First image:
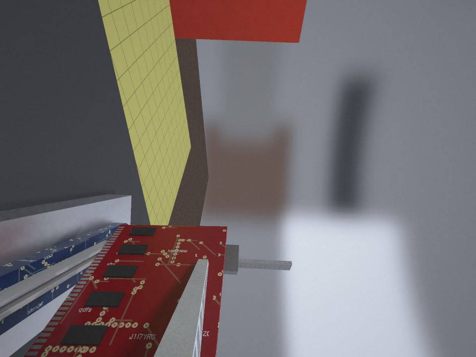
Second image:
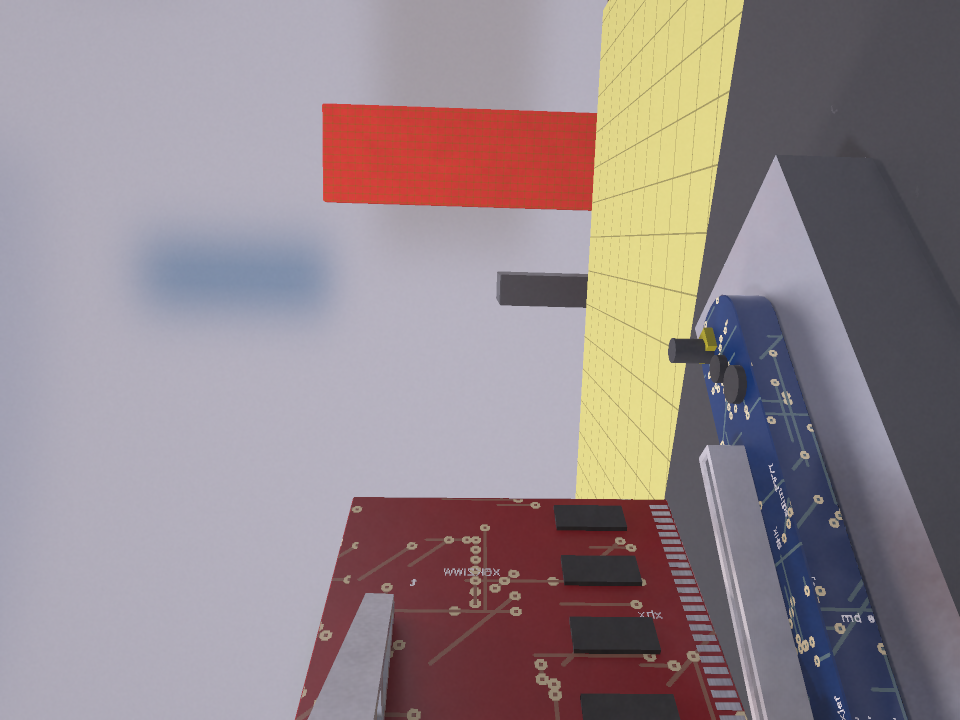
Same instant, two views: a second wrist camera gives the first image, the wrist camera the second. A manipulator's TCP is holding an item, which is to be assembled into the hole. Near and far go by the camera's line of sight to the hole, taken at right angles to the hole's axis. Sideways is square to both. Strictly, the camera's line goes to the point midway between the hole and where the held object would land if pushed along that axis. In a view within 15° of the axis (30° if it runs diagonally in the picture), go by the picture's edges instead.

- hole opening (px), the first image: (72, 270)
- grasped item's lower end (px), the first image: (84, 274)
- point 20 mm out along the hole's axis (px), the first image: (115, 272)
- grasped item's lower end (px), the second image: (719, 645)
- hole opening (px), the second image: (746, 656)
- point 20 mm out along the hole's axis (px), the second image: (623, 654)
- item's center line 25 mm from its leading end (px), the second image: (562, 644)
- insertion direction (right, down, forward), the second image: [1.00, 0.03, 0.03]
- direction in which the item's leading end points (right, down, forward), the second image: [1.00, 0.01, 0.00]
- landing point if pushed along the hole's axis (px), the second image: (749, 646)
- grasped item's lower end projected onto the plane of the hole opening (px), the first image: (74, 273)
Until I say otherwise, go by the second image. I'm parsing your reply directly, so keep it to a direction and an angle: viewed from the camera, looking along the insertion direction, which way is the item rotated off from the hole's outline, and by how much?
counterclockwise 26°
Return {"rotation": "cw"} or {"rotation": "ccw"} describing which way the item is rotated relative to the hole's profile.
{"rotation": "ccw"}
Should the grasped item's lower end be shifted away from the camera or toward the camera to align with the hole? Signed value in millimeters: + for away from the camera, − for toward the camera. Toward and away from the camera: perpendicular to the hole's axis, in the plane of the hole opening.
1.8
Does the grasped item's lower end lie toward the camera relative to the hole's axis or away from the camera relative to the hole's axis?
toward
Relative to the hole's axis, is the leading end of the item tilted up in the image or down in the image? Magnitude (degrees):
0 deg
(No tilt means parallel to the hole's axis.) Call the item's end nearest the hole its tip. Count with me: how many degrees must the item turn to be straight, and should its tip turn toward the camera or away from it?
2 degrees, away from the camera.
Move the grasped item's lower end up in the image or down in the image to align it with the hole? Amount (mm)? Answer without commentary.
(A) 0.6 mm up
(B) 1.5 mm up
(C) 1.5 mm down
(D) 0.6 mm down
C
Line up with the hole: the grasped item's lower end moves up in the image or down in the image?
down
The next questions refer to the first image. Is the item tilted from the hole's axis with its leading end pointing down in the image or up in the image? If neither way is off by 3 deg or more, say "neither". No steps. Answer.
neither
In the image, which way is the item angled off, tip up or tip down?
Tip down
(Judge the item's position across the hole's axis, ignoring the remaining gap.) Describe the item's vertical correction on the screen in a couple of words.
Move it up
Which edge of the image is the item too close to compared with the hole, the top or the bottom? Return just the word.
bottom
